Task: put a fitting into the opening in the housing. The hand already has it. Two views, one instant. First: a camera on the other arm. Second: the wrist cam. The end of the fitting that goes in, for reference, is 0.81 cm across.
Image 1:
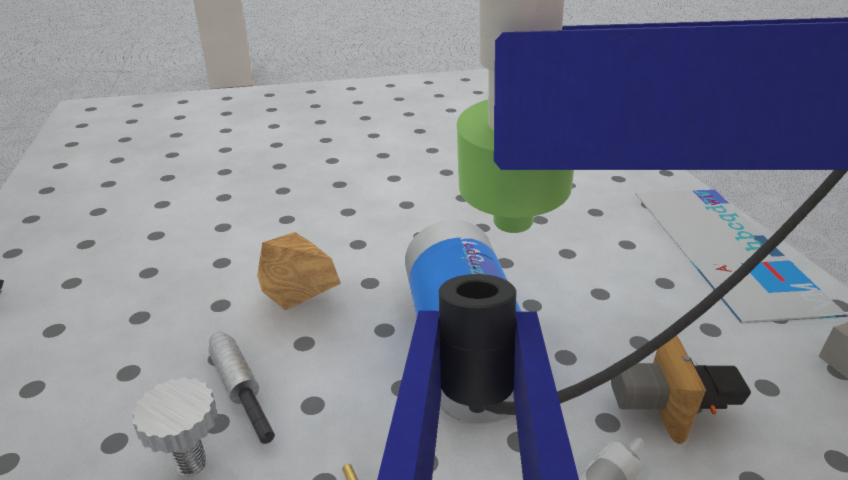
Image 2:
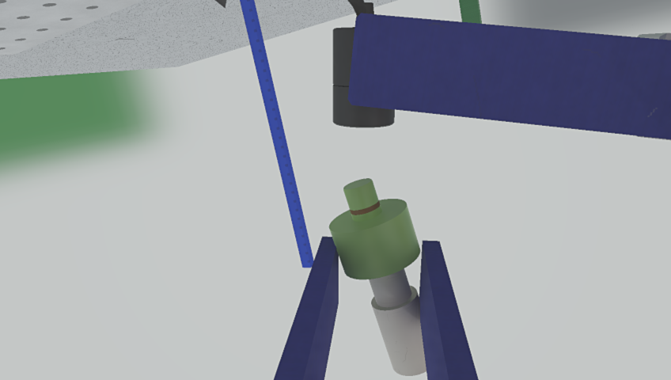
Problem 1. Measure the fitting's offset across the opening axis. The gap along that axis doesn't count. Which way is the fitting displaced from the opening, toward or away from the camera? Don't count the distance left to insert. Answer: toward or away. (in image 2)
toward

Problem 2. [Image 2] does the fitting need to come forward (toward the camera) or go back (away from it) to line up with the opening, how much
back, 7 mm

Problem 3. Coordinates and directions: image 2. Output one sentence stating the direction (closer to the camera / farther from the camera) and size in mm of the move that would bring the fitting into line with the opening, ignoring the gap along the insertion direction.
Move it 7 mm farther from the camera.

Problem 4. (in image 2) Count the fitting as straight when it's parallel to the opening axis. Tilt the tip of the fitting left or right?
Right

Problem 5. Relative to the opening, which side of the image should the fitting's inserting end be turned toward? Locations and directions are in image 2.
Right

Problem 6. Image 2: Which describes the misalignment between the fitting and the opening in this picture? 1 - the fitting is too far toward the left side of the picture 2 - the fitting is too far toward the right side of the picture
1

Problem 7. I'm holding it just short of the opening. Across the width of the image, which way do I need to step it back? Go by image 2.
To the right.
